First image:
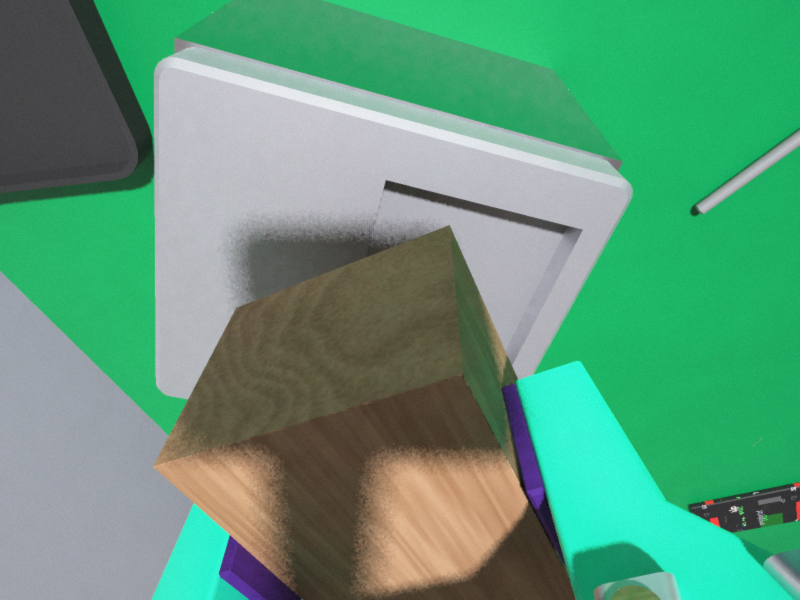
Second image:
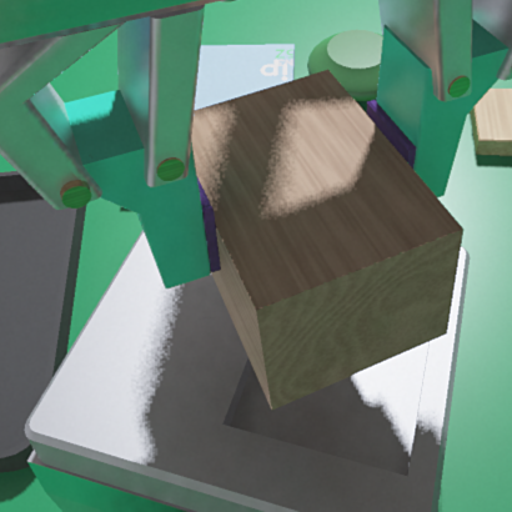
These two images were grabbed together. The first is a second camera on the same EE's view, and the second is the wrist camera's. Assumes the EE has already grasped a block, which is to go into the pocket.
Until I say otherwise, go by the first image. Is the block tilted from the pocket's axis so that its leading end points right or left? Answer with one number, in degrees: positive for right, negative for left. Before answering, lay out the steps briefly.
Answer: Leading end at (405, 383)
30 mm back along its center line: (399, 530)
If it were straight, that would be at (409, 529)
The difference has a component of 9.9 px left
At about 6.94 px/mm, that's 9.9 / 6.94 = 1.4 mm
Its rear end leans asin(1.4 / 30) = 3° that way, so its leading end points right
Answer: 3

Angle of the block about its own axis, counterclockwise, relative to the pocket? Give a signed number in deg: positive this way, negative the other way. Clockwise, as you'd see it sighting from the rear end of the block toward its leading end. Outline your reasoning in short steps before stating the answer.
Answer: Across its leading end, its midline runs from (316, 410) to (506, 352)
Matched to the pocket, that would run from (303, 359) to (504, 405)
So it's rolled about 40° counterclockwise
Answer: 40

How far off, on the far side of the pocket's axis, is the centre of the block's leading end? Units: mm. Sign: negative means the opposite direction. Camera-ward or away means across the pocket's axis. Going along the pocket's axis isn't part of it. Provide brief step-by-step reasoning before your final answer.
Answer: The first image: leading end at (405, 383), pocket at (443, 317)
The second image: leading end at (306, 272), pocket at (342, 340)
Let g be the gap along the axis, d the offset away from the first image's camera, and s the offset to the right in the first image
s ≈ -8.9 mm
In the first image it looks 11.6 mm out along the axis: 0.6 g + 0.8 d + 0.05 s = 11.6
In the second image it looks 14.4 mm out along the axis: 0.55 g - 0.82 d + 0.15 s = 14.4
Solving: g = 24.1 mm, d = -3.0 mm
Answer: -3.0

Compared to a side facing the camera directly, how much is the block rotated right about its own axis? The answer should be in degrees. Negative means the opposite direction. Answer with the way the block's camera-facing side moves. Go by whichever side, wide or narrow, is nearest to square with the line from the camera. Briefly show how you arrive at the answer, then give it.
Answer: Across its leading end, its midline runs from (316, 410) to (506, 352)
Square to the camera, that would run from (302, 378) to (510, 388)
So it's rolled about 26° left
Answer: -26

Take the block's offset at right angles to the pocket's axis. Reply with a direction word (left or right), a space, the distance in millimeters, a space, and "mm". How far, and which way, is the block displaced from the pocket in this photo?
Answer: left 8.9 mm
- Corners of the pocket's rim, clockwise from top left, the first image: (385, 179), (583, 229), (484, 417), (330, 388)
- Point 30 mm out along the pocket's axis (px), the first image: (455, 413)
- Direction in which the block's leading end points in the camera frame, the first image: [0.05, -0.57, 0.82]
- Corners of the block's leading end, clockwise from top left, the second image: (188, 221), (331, 171), (447, 334), (271, 410)
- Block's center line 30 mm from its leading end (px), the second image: (299, 179)
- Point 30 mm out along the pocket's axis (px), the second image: (347, 263)
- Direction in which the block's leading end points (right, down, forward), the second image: [0.06, 0.74, 0.67]
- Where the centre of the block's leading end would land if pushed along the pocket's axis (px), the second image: (306, 332)
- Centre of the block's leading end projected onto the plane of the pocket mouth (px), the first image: (404, 310)

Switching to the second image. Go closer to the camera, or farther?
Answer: Closer.

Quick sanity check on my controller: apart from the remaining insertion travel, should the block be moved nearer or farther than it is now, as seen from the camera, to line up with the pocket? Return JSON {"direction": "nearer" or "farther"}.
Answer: {"direction": "nearer"}
